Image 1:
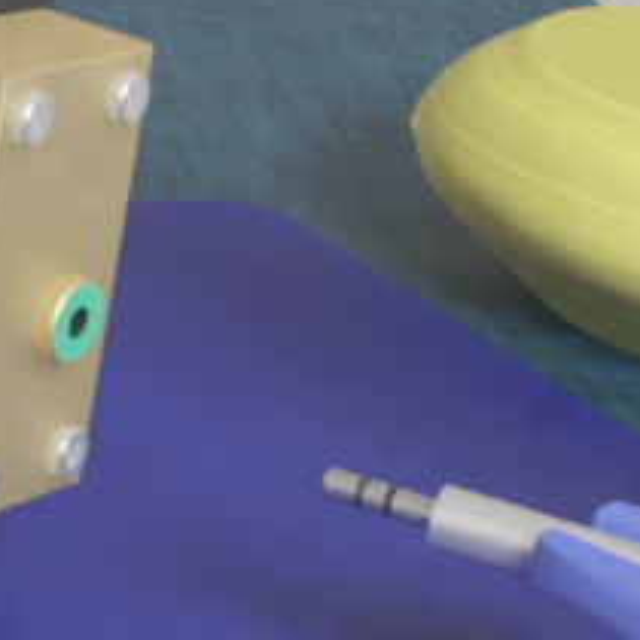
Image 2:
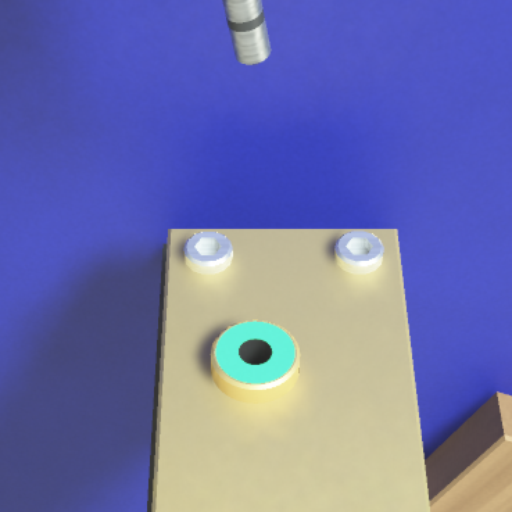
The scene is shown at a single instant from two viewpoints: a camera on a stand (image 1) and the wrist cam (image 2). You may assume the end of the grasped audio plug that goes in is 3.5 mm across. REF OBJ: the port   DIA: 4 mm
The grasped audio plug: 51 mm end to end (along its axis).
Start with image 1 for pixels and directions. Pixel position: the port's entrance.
(77, 322)
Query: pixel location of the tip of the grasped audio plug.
(325, 481)
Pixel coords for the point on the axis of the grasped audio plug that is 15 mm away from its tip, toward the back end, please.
(448, 519)
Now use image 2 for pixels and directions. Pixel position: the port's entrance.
(255, 352)
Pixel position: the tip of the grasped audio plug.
(254, 57)
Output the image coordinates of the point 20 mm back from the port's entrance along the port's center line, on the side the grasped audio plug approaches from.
(257, 230)
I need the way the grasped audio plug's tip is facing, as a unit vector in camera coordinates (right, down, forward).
[0.20, 0.60, 0.77]
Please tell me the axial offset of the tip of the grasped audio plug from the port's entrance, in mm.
36.1
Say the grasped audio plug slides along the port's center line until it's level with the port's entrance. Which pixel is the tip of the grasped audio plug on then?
(251, 304)
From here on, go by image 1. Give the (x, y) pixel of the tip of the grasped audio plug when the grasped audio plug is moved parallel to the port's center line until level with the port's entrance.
(69, 380)
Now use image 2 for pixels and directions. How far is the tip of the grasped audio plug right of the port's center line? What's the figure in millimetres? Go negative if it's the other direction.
-0.5
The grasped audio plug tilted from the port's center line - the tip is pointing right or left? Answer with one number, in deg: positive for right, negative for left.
11
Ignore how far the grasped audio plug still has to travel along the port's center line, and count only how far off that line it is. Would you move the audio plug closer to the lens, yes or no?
Yes
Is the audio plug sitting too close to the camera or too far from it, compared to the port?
Too far
